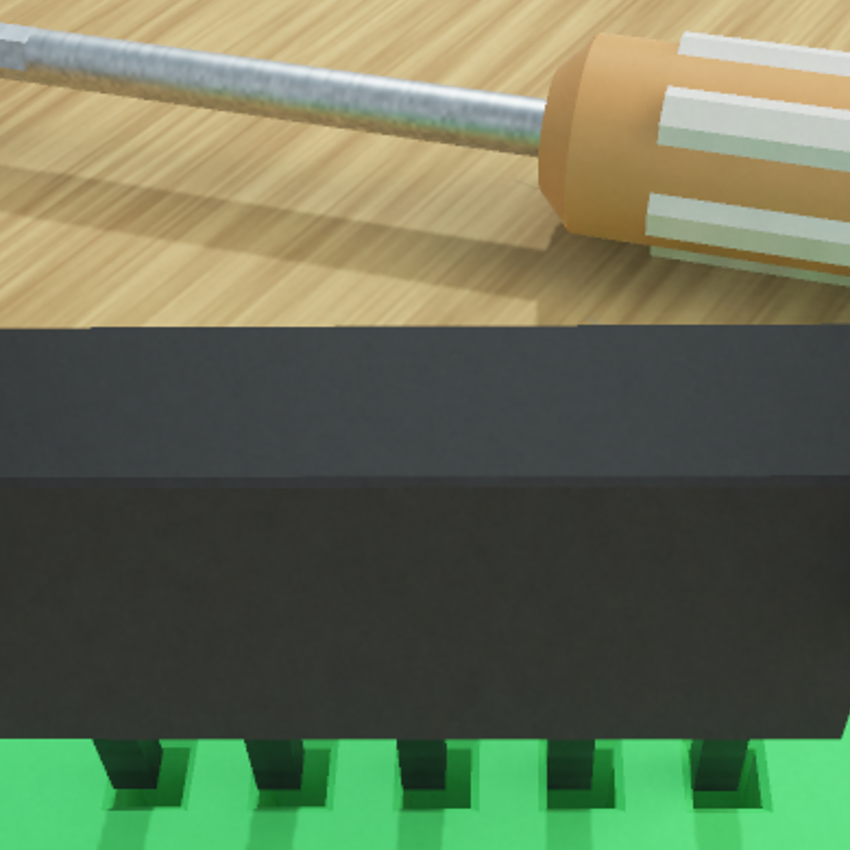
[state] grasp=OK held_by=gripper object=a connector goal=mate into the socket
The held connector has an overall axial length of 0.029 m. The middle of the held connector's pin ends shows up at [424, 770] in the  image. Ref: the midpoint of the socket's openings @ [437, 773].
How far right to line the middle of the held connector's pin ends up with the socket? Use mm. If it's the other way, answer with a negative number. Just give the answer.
0.7

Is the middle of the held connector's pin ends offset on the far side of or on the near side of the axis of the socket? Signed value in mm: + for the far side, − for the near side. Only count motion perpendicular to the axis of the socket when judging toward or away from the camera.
0.2
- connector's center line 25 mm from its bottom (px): [396, 471]
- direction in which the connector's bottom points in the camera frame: [0.02, 0.65, 0.76]

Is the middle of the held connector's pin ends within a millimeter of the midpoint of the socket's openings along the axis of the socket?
yes
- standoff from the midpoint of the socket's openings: 0.1 mm
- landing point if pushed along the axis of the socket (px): [424, 772]
